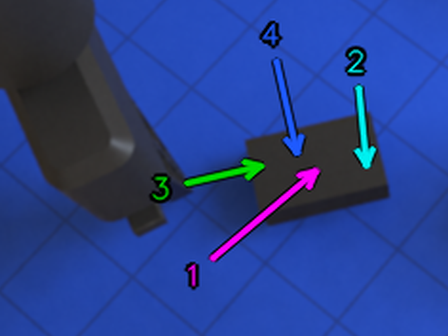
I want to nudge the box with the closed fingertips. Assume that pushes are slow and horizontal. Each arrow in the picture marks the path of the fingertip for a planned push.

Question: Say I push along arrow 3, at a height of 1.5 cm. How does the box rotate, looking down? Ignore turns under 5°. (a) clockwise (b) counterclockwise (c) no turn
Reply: c
